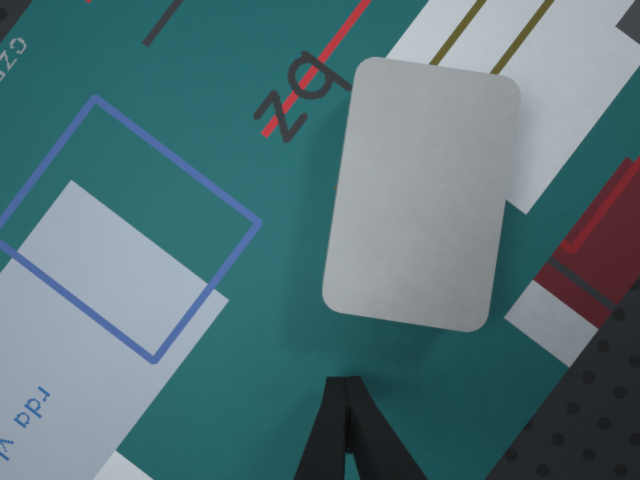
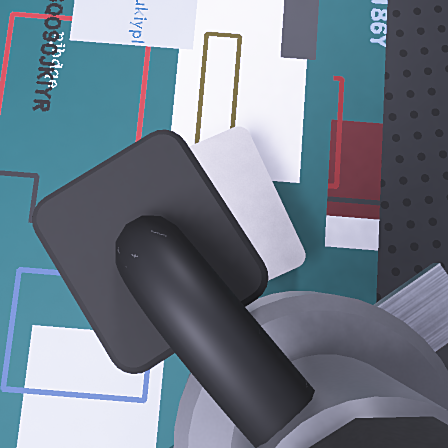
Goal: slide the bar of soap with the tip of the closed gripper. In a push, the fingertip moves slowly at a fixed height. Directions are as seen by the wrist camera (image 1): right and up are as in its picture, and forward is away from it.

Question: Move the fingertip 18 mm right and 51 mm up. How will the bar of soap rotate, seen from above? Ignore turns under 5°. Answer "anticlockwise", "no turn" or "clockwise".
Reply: no turn
